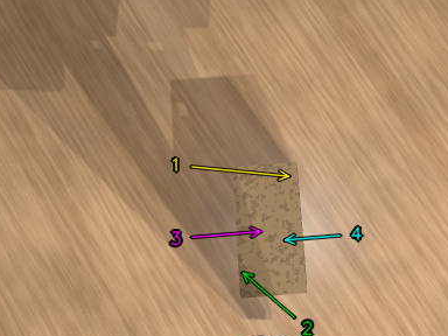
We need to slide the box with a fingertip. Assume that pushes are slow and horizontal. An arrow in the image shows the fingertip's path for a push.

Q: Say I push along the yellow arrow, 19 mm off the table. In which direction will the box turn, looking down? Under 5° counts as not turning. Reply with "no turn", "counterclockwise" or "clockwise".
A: clockwise
